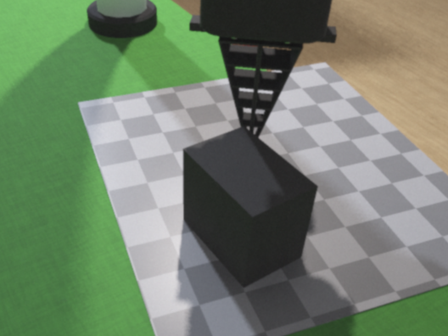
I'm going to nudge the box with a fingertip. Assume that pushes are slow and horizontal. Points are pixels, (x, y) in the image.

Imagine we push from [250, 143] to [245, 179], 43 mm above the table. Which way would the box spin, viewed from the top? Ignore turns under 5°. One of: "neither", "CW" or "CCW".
CCW
